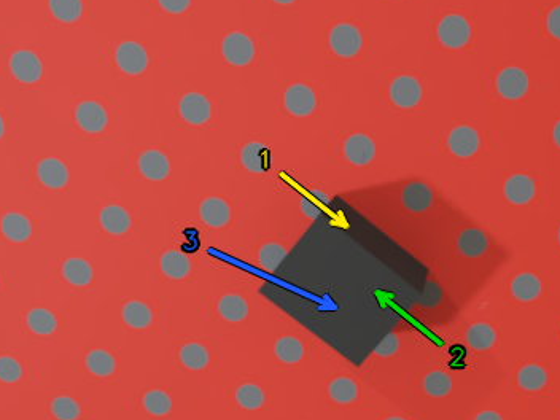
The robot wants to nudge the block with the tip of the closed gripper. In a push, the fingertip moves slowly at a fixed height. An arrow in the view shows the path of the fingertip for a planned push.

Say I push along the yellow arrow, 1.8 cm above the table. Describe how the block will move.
It slides, and turns clockwise by about 20° (seen from above).
